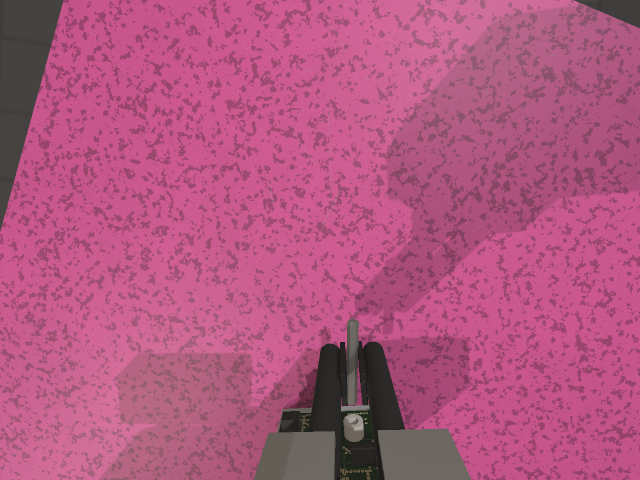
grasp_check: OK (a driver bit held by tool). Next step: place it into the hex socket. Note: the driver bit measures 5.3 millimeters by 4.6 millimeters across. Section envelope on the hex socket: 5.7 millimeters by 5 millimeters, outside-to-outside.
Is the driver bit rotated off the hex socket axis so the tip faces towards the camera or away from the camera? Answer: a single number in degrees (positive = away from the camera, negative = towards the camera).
0
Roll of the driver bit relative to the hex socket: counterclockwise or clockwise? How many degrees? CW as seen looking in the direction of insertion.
Can't tell exactly from this view: probably between 23° clockwise and 8° counterclockwise. I'd look again from closer, or from another side.
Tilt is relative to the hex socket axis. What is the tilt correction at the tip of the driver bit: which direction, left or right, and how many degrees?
Right, 5°
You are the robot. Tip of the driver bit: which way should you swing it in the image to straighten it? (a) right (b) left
a
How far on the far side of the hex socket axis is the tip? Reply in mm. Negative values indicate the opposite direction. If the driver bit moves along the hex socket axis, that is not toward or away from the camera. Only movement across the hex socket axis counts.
-5.1
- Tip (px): [351, 402]
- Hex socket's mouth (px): [353, 420]
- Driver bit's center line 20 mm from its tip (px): [352, 362]
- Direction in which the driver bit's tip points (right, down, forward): [-0.01, 0.99, 0.12]
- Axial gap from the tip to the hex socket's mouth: 13.5 mm
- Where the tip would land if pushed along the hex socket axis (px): [353, 428]
